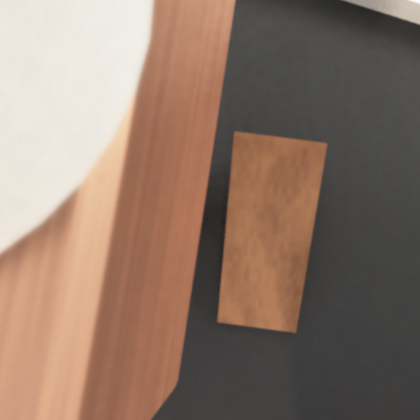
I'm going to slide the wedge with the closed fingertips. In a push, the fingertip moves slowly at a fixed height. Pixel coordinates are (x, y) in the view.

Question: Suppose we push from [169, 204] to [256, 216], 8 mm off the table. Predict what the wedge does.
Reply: It slides along with almost no turn.

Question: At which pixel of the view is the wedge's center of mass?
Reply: [271, 215]

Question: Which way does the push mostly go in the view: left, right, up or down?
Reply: right
